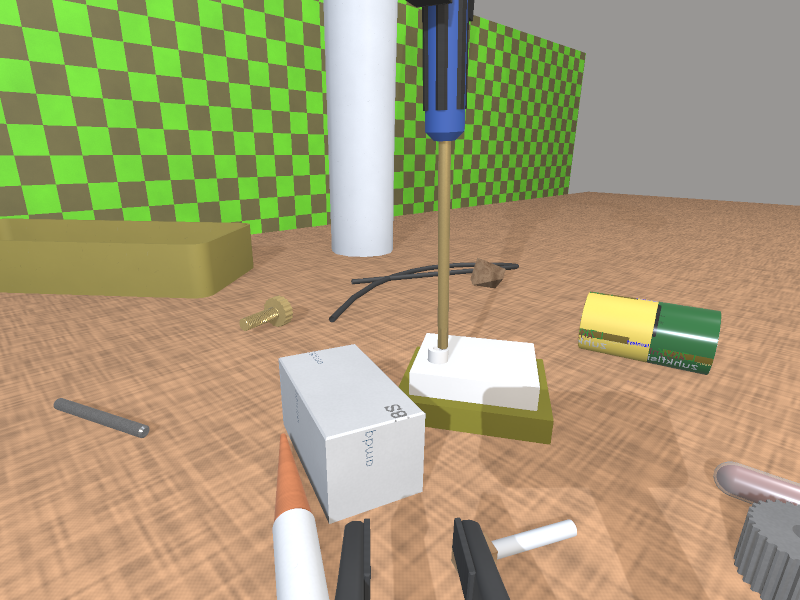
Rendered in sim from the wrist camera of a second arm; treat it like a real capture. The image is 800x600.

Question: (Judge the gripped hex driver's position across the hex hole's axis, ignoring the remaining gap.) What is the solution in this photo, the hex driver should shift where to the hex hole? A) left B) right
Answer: A

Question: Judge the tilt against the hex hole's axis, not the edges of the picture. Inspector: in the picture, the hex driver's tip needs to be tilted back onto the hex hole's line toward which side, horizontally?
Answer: Left

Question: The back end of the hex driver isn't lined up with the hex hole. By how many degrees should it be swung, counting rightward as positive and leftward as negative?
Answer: +2°

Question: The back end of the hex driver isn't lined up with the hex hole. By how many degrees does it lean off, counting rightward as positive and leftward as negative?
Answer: -2°

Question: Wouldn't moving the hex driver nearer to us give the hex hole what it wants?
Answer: No

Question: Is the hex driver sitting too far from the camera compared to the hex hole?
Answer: No

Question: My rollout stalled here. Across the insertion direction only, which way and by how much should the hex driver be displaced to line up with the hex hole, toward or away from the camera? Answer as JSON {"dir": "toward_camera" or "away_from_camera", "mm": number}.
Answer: {"dir": "away_from_camera", "mm": 1.8}

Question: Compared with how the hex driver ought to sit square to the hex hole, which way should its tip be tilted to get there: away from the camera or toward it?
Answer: Toward it

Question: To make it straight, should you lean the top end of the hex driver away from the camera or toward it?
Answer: away

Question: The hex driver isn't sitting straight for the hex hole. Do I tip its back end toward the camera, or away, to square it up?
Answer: Away
